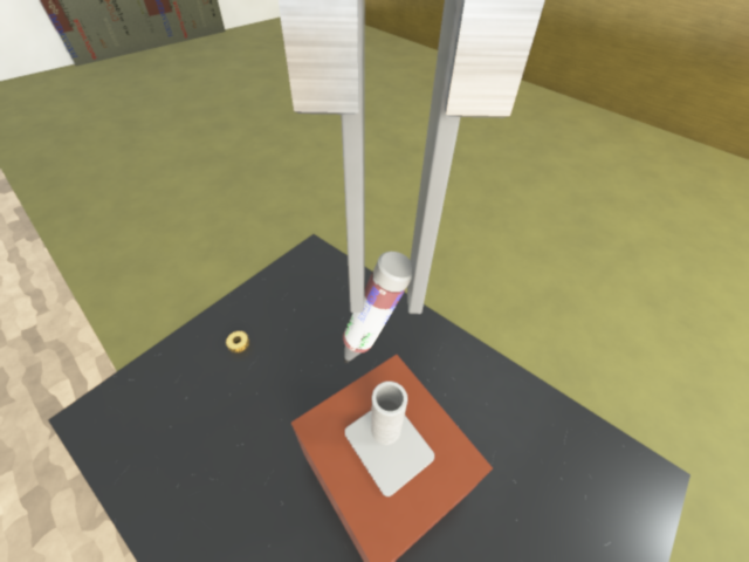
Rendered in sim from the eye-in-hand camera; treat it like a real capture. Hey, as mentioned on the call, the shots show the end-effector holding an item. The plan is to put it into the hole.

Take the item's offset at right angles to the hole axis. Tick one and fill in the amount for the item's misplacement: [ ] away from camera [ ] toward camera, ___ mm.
Toward camera, 9 mm

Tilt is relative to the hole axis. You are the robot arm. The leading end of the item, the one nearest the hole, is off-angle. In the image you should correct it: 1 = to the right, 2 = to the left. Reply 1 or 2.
1

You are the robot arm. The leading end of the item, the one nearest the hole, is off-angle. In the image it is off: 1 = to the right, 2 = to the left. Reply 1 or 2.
2

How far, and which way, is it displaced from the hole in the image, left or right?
29 mm left
